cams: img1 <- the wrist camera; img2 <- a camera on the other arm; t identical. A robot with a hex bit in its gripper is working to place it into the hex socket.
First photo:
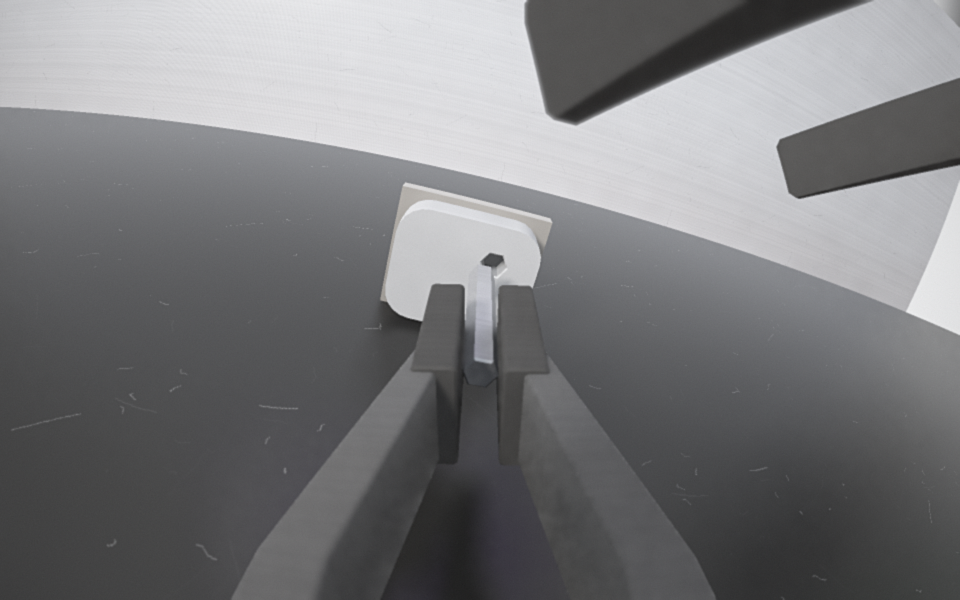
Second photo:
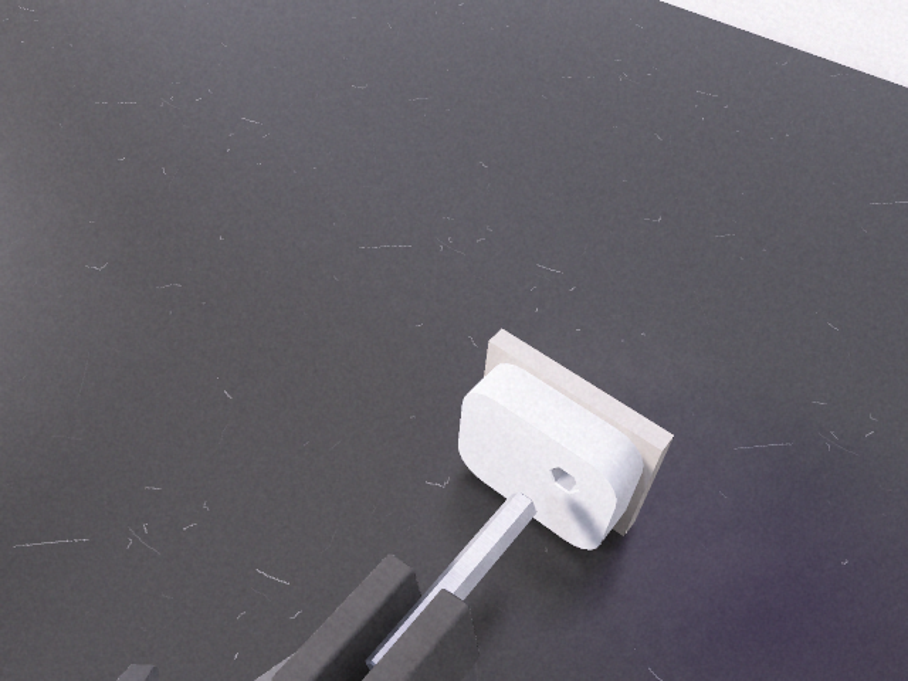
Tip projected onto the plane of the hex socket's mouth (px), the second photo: (551, 471)
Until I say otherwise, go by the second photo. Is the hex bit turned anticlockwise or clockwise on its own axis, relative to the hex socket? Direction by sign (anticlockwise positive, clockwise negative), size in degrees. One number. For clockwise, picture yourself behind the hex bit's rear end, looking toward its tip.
1.7
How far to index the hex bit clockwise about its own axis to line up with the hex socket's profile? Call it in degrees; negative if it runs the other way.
1.7
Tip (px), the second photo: (525, 502)
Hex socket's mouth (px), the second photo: (563, 480)
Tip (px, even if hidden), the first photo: (481, 275)
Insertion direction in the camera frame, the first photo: [0.00, -0.43, 0.90]
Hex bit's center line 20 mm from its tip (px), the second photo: (479, 555)
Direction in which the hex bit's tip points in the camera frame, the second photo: [0.63, -0.57, 0.53]
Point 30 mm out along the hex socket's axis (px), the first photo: (495, 301)
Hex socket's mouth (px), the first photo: (493, 265)
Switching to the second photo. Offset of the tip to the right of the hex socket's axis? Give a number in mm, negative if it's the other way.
-4.1
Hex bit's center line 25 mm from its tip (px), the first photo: (481, 308)
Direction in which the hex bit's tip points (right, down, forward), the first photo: [0.00, -0.43, 0.90]
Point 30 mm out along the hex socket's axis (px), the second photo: (498, 558)
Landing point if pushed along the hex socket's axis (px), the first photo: (482, 262)
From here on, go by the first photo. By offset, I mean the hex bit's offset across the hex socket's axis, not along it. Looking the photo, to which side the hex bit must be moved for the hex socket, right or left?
Right
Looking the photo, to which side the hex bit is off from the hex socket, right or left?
Left
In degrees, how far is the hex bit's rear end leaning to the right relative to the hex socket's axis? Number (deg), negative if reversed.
0.0
